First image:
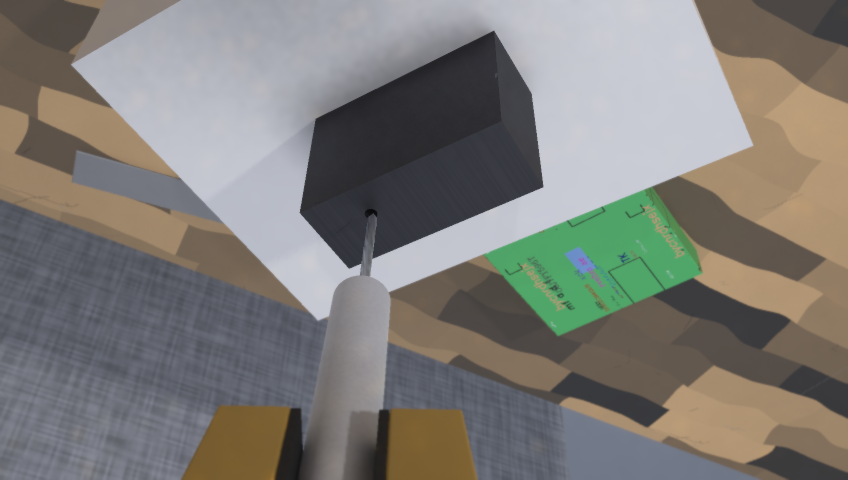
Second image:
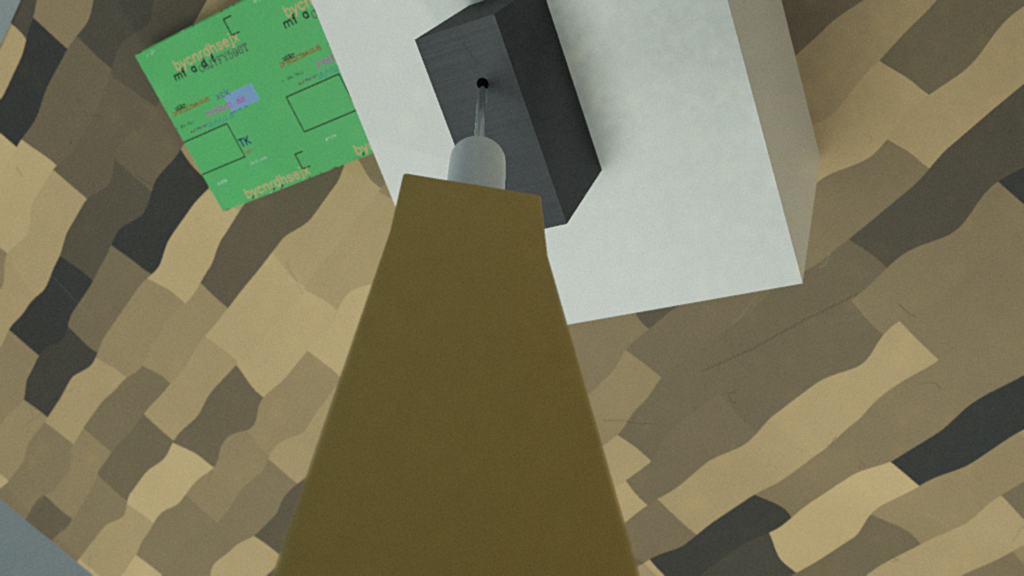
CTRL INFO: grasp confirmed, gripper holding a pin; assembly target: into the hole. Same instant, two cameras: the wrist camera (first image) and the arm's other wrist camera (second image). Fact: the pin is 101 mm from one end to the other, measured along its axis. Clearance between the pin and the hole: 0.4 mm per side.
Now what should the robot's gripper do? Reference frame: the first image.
Swing the pin's tail end 18° to the far side, pivoting on its tip. Then slide it straight in.
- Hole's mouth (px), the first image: [371, 213]
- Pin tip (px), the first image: [373, 213]
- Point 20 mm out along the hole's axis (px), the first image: [365, 278]
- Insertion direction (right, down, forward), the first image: [0.01, -0.68, 0.74]
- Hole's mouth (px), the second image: [482, 83]
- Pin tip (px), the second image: [482, 86]
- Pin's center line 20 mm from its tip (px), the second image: [480, 121]
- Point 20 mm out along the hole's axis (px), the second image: [450, 111]
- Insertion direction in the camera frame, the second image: [0.30, -0.44, 0.84]
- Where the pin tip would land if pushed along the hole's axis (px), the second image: [483, 86]
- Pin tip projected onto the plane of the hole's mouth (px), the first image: [373, 213]
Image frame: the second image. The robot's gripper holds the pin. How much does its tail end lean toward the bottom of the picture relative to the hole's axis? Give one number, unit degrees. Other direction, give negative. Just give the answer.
+4
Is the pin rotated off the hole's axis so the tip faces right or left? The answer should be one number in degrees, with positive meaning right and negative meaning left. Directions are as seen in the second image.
-17
